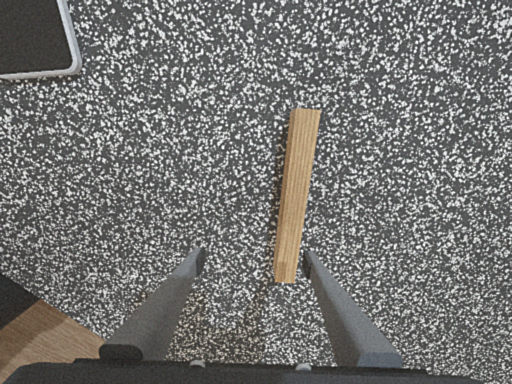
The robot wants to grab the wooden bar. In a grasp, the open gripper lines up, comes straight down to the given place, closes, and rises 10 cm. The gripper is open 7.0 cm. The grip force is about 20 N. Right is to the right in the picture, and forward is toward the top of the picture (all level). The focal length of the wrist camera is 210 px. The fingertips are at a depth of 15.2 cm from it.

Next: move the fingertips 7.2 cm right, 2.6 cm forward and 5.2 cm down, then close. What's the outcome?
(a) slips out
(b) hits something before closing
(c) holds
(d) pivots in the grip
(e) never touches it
b
